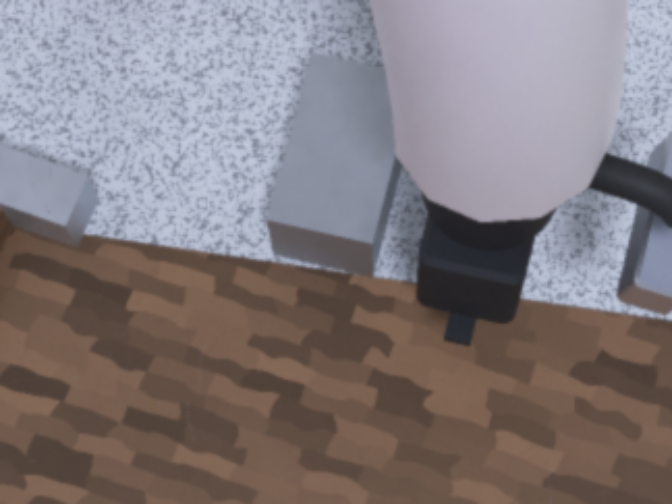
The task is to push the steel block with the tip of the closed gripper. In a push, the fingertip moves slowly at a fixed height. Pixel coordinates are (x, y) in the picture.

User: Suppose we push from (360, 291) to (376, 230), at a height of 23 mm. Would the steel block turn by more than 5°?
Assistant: Yes.
